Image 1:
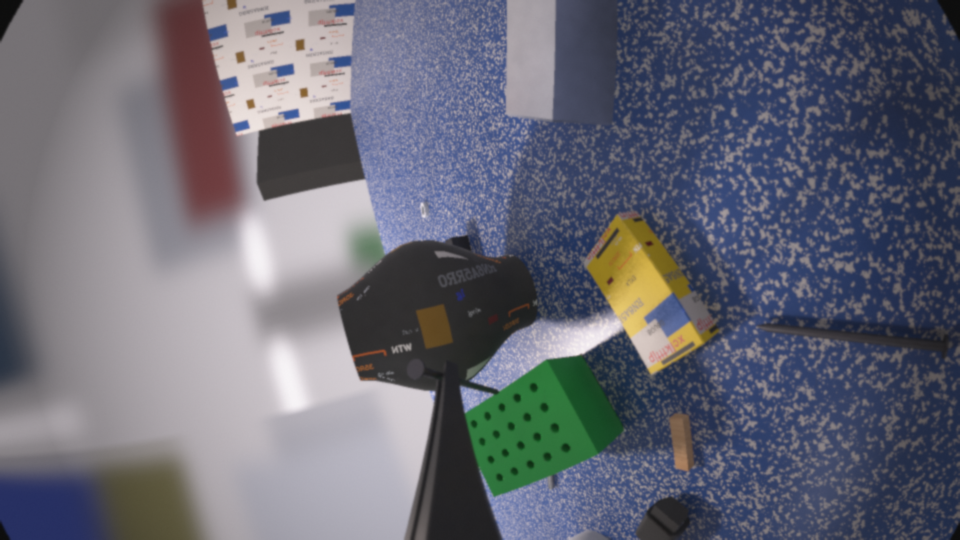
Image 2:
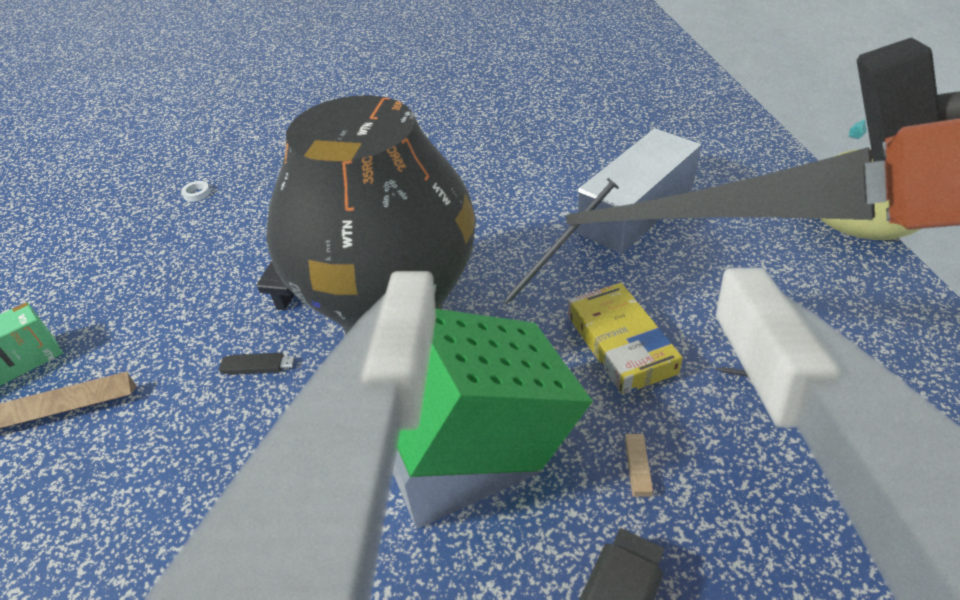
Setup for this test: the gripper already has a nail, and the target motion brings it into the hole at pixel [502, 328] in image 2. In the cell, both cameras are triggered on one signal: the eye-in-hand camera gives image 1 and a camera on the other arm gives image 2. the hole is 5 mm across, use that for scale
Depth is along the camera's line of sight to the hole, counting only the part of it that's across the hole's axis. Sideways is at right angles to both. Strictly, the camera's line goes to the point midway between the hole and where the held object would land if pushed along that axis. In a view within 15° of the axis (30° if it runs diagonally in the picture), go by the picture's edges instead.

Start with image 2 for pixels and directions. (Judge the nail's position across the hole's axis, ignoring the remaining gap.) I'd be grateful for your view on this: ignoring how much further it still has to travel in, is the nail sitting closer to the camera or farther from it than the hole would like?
farther
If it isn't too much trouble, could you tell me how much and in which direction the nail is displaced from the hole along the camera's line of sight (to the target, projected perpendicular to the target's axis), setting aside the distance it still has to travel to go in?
2.7 mm away from the camera
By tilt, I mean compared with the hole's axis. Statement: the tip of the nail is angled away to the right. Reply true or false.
false
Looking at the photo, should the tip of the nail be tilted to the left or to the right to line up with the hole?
To the right.
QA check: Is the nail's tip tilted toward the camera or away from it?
The tip is tilted 17° toward the camera.
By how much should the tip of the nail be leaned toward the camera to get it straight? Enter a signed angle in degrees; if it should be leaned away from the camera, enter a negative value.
-17°
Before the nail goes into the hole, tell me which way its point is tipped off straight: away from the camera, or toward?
Toward
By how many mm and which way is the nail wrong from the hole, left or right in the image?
5.7 mm left
